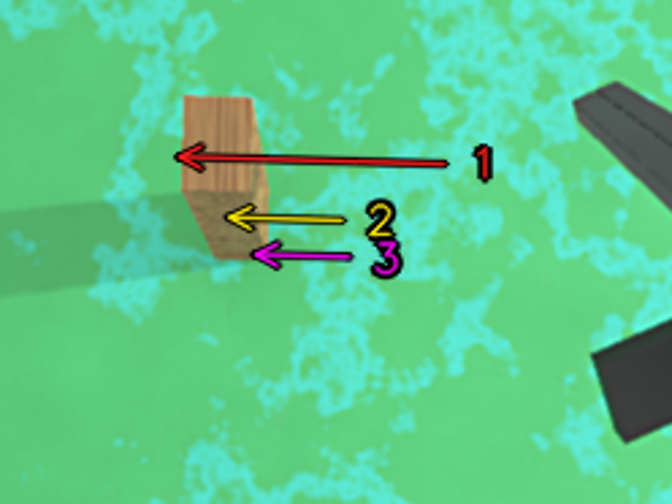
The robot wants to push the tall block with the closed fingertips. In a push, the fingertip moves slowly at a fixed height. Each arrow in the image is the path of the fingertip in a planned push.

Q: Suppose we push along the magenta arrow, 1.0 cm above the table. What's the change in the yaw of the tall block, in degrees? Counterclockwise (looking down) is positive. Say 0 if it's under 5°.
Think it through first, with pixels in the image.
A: The push goes from (349, 256) to (255, 254).
In the image, it goes mostly left.
The center of mass is at (231, 189). Projected to the push's height, it's at (240, 219).
The push's line passes below the center of mass.
Pushing left, below the center of mass, turns it clockwise.
Answer: -25
